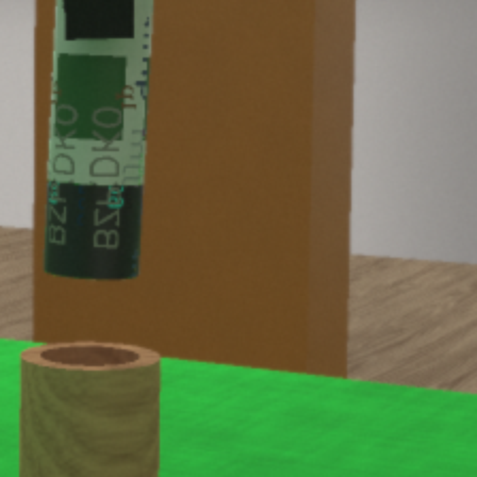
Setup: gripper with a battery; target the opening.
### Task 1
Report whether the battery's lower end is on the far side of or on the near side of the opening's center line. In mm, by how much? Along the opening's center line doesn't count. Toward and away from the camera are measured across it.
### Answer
7 mm to the far side
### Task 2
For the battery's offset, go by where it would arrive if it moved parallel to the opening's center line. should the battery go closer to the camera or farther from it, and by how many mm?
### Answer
closer to the camera, 7 mm
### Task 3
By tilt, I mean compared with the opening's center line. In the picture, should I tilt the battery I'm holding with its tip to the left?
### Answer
No
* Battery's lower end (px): (90, 274)
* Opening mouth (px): (90, 355)
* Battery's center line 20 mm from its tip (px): (96, 170)
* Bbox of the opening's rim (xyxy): [40, 345, 139, 365]
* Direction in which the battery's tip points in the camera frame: [-0.04, 1.00, 0.08]
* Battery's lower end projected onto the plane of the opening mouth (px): (90, 348)
